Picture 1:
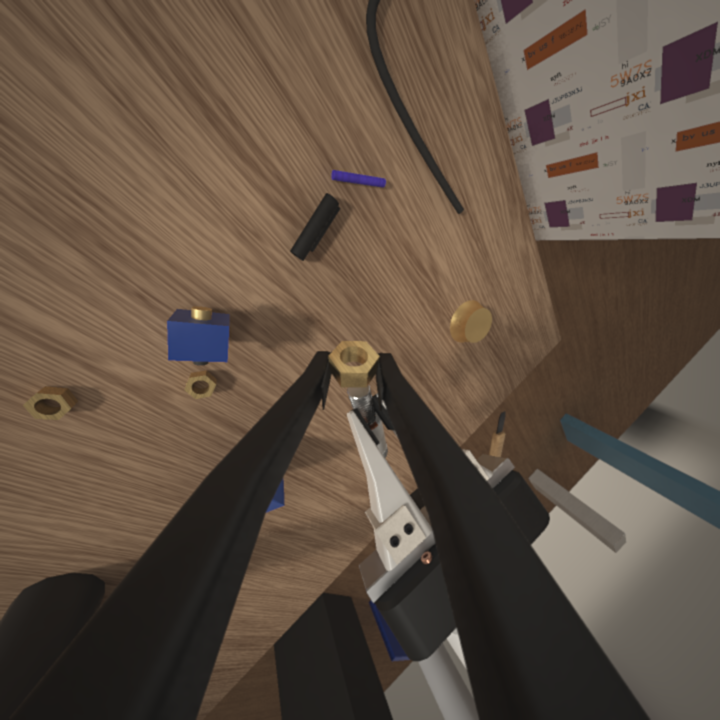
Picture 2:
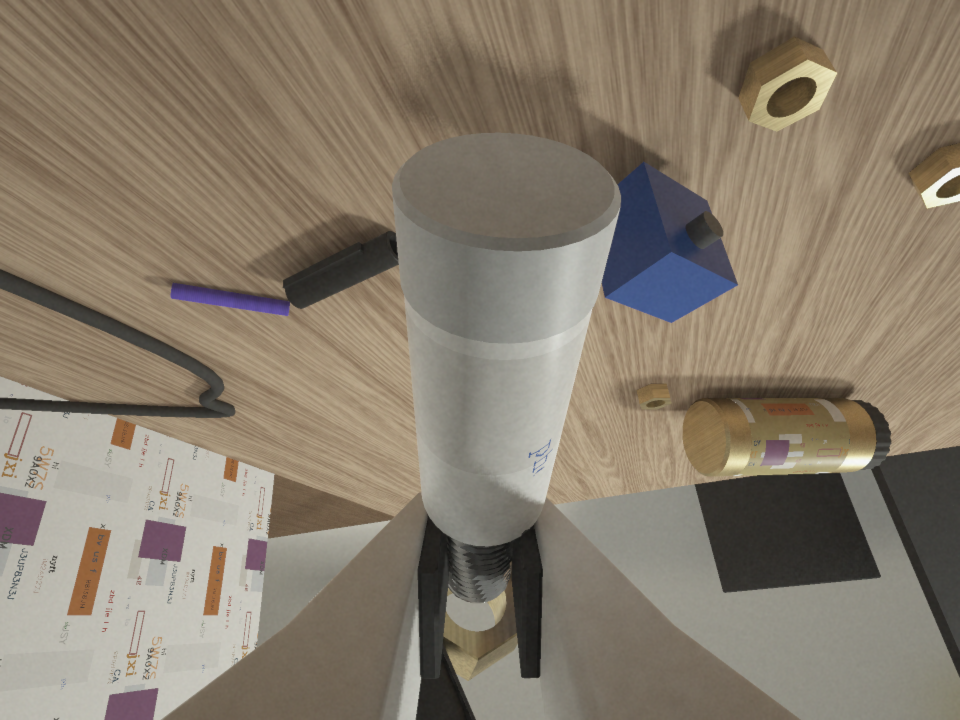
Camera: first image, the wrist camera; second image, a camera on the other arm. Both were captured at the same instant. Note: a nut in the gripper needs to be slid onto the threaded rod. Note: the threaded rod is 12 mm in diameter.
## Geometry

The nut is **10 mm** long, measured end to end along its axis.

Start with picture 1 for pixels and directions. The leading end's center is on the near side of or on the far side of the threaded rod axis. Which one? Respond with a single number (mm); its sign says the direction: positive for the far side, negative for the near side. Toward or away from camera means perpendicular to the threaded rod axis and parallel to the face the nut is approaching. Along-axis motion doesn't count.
0.1
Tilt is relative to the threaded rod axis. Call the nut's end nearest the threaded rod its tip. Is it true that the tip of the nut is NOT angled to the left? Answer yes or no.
no
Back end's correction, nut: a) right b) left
b
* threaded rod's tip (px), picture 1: [358, 388]
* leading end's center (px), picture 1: [353, 371]
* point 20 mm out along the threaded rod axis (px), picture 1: [351, 362]
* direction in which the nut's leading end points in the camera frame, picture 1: [-0.03, 0.69, 0.72]
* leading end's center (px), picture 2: [474, 597]
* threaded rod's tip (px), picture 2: [477, 569]
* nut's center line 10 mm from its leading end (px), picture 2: [465, 620]
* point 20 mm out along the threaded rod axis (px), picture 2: [474, 610]
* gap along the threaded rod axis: 13.4 mm
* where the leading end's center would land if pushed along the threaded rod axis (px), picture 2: [476, 569]
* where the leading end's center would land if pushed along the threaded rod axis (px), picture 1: [358, 388]
